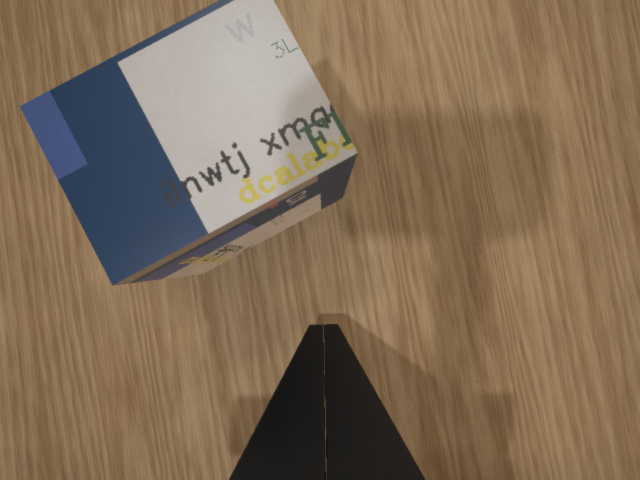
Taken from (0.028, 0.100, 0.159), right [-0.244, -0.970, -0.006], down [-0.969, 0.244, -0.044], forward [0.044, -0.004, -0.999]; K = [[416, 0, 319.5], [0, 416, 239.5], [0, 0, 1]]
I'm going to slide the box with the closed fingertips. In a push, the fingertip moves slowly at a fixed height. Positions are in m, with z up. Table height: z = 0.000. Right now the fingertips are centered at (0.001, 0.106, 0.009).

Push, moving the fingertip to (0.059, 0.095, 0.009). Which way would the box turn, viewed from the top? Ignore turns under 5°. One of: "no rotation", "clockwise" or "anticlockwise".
anticlockwise
